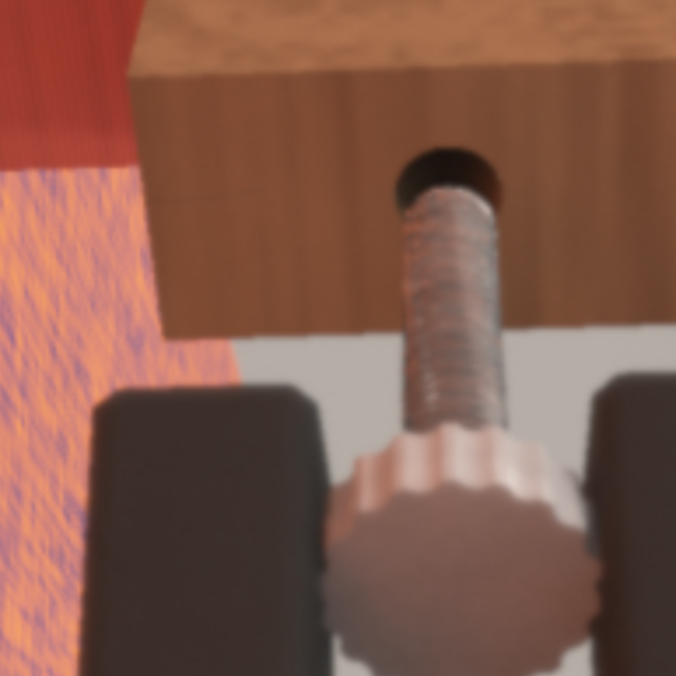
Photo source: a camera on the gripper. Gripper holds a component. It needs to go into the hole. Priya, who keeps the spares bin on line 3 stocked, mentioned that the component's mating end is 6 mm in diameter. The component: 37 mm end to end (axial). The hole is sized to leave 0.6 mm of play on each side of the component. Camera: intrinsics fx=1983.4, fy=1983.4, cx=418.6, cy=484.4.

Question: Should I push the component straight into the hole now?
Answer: Yes. It's lined up and straight, so slide it straight in.
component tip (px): (449, 226)
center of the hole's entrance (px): (448, 195)
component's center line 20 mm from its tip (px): (454, 403)
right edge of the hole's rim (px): (503, 193)
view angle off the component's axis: 30°
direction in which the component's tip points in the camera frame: [0.00, -0.61, 0.80]
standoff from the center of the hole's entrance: 4.8 mm
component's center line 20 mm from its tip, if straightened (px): (454, 404)
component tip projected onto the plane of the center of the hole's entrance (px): (447, 190)
